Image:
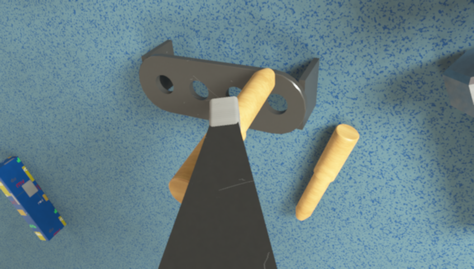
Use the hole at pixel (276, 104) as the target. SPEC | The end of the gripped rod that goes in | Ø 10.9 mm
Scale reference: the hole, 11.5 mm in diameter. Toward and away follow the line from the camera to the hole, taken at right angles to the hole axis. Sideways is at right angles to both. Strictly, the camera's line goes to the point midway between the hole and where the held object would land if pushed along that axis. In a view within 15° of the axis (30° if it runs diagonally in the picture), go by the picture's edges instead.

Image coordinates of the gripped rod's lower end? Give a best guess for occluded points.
[268, 74]
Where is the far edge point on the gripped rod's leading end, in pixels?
[264, 78]
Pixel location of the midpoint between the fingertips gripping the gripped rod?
[228, 132]
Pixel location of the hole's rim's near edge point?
[282, 96]
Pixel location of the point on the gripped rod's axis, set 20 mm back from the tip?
[252, 97]
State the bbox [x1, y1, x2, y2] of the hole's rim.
[265, 93, 287, 114]
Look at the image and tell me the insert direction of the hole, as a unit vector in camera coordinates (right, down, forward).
[0.41, -0.54, 0.74]
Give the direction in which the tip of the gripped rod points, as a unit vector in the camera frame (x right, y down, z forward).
[0.39, -0.60, 0.70]
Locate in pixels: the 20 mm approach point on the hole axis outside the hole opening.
[261, 125]
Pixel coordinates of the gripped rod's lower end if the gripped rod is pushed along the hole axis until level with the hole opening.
[268, 73]
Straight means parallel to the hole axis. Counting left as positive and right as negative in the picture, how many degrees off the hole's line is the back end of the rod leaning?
-3°
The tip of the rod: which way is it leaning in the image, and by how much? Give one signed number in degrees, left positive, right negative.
3°
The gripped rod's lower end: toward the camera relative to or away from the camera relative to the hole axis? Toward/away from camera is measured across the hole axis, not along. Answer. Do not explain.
toward
